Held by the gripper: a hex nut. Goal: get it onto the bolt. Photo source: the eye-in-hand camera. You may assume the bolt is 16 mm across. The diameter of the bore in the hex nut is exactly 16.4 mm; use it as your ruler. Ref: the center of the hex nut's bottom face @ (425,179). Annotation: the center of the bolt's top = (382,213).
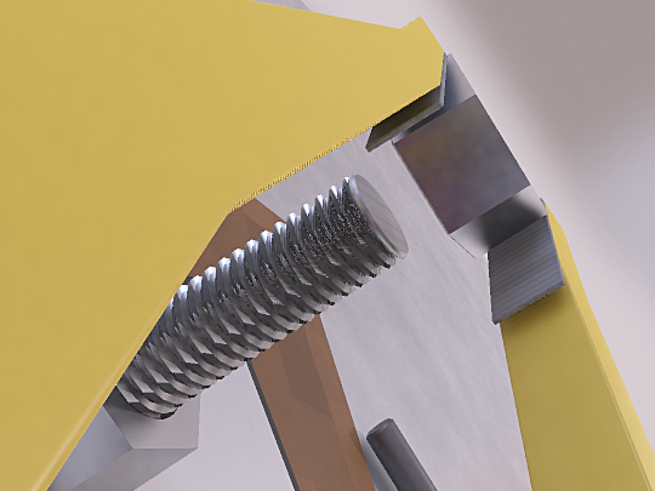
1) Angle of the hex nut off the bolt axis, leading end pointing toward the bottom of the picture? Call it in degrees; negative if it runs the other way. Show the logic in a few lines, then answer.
Leading end at (425,179)
10 mm back along its center line: (480,146)
If it were straight, that would be at (479,144)
The difference has a component of 2.3 px toward the bottom of the picture
At about 6.43 px/mm, that's 2.3 / 6.43 = 0.4 mm
Its tail end leans asin(0.4 / 10) = 2° that way, so its leading end points toward the top of the picture
So: -2
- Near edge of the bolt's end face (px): (373,219)
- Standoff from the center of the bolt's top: 8.5 mm
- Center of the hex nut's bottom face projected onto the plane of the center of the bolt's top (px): (380,209)
